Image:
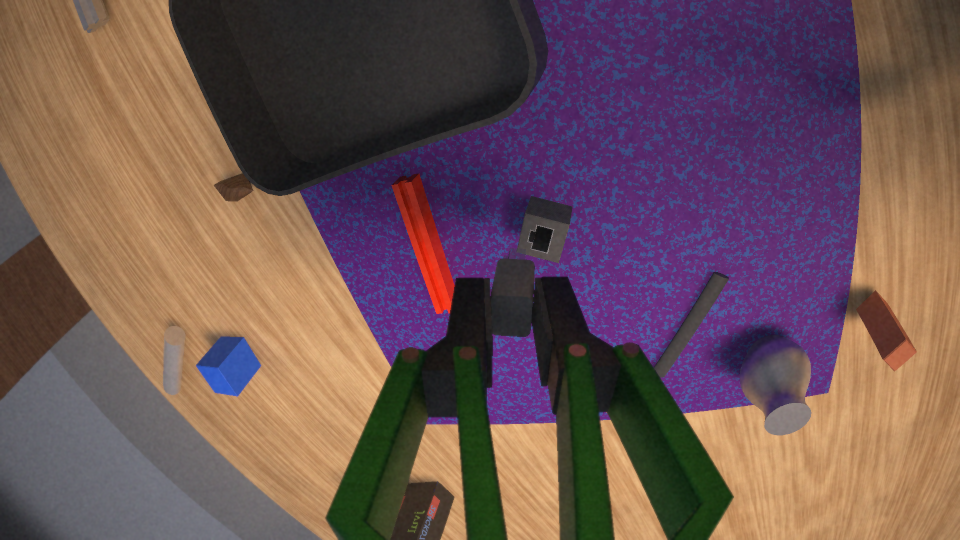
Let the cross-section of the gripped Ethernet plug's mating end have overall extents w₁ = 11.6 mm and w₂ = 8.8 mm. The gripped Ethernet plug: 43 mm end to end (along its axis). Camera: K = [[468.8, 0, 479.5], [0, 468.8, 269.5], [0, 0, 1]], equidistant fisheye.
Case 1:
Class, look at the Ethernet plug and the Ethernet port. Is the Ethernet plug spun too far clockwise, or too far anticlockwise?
anticlockwise

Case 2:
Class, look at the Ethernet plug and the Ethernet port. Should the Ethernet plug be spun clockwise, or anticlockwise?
clockwise

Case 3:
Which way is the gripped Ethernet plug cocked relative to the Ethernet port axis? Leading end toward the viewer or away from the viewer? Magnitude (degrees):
Away, 9°

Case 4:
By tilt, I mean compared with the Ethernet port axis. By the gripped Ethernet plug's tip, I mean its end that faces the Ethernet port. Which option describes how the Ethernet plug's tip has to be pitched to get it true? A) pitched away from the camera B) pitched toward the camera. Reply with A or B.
B

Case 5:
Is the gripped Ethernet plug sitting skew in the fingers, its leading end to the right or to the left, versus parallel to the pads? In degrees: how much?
Right, 8°

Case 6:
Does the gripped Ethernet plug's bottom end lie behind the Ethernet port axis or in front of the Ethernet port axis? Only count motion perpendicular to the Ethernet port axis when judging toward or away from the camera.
Behind

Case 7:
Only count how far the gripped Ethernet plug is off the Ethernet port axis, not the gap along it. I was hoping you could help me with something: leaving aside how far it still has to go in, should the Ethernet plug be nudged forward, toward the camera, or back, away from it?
forward

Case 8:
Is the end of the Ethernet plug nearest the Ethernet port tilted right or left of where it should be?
left

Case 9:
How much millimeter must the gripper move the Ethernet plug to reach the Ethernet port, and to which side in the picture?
8 mm to the right

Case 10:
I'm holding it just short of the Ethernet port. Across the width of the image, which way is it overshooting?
To the left.

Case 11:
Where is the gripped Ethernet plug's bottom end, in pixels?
(517,261)

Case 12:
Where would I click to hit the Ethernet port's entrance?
(542,239)

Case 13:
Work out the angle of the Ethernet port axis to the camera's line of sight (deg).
31°

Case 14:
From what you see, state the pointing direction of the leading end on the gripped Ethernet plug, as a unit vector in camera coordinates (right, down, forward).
[0.12, -0.44, 0.89]

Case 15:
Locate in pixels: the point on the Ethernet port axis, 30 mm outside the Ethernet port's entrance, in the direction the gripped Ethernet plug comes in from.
(532,277)

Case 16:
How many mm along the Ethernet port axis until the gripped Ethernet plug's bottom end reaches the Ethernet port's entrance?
19 mm

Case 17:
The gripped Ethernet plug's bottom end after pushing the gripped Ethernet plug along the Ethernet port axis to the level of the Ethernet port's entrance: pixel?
(524,238)

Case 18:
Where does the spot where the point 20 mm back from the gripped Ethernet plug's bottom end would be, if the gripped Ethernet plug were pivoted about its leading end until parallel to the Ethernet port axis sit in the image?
(508,289)
